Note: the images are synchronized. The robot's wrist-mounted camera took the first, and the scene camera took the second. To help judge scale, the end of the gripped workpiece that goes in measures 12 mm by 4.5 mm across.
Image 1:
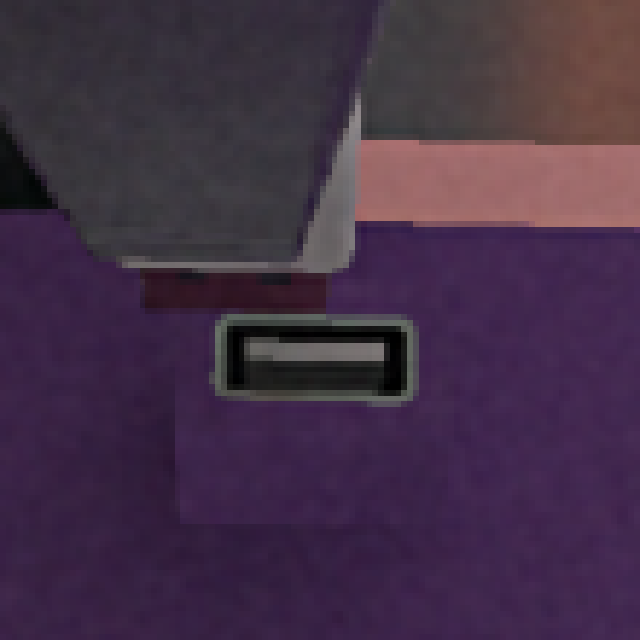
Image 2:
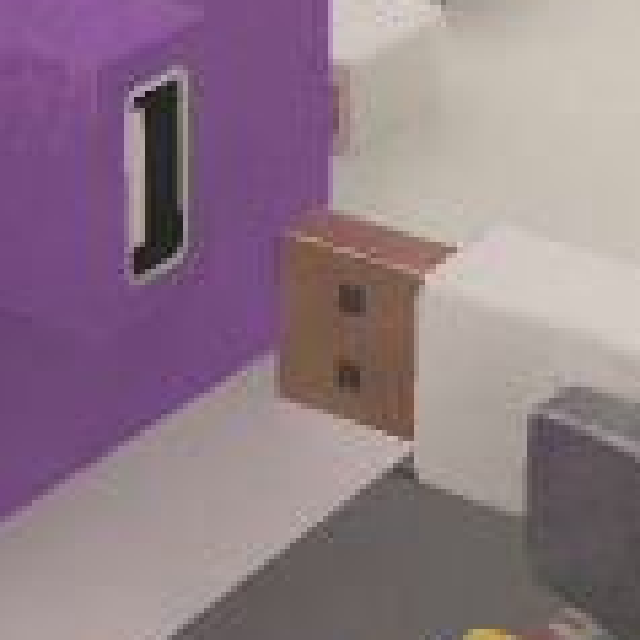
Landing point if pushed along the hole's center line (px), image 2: x=155, y=253
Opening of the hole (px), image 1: x=315, y=358
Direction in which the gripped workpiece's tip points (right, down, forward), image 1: [-0.02, 0.35, 0.94]
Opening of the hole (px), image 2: x=156, y=177
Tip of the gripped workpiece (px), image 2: x=295, y=300

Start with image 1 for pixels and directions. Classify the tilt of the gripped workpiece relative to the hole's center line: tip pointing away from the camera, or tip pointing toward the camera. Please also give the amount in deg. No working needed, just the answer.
1° away
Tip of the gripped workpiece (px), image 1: x=236, y=282
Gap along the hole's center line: 11 mm
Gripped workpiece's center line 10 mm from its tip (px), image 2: x=427, y=343
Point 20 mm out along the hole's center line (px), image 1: x=320, y=228
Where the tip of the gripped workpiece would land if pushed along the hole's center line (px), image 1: x=237, y=353
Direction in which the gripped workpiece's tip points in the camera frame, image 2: [-0.82, -0.25, 0.52]

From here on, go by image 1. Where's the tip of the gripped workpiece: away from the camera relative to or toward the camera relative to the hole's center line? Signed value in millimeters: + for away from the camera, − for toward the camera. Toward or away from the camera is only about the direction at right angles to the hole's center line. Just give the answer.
0
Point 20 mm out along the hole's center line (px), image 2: x=411, y=259
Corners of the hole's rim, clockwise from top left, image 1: x=225, y=322, x=407, y=326, x=406, y=395, x=222, y=390
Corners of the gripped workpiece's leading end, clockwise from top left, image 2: x=275, y=228, x=316, y=203, x=314, y=370, x=274, y=397

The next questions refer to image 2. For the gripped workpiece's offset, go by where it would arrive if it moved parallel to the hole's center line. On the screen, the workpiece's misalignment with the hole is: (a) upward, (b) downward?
(b) downward

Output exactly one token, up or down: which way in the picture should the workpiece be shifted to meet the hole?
up

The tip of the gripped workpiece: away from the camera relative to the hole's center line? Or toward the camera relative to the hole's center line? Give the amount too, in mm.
3 mm away

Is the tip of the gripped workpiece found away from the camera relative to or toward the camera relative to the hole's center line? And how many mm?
3 mm away
